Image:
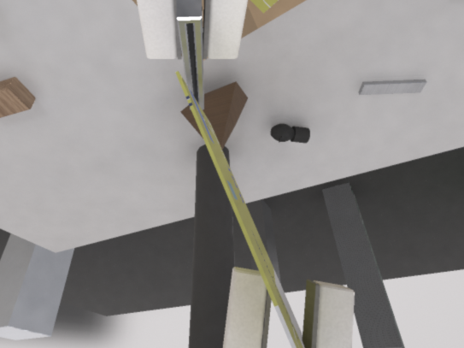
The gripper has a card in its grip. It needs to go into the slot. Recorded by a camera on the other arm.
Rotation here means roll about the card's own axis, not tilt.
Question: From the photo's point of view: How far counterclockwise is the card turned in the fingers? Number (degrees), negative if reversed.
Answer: +11.1
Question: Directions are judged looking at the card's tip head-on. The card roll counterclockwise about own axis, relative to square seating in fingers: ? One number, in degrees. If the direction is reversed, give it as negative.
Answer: -11.1
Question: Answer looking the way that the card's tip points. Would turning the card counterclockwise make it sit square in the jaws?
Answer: no
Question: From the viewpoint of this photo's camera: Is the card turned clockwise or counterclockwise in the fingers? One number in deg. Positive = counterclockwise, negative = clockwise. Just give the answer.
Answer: +11.1
